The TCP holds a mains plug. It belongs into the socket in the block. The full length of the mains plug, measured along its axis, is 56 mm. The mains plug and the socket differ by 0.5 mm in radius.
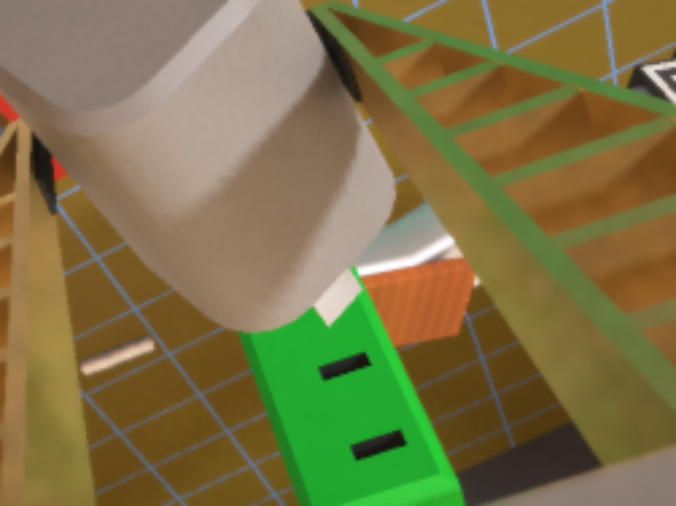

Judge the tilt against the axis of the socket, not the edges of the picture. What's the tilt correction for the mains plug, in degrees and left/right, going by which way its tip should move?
9° left
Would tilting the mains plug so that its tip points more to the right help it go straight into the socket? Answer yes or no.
no
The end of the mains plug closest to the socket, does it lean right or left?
It leans right.
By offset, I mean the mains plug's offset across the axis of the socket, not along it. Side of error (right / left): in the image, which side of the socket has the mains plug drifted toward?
Left
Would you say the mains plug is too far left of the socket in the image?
Yes
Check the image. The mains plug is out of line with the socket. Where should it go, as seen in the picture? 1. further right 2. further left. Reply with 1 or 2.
1
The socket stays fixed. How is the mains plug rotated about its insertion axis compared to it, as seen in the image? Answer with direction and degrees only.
counterclockwise 27 degrees
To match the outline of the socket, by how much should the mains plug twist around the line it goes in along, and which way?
Clockwise, 27°.
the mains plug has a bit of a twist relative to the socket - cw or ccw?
ccw
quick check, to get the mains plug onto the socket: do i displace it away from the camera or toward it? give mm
toward the camera, 3 mm
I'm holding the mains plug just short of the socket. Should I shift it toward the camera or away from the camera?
I should shift it toward the camera.
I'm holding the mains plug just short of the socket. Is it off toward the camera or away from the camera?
It's off away from the camera.
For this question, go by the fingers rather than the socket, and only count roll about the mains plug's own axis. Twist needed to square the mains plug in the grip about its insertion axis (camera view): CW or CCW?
CW
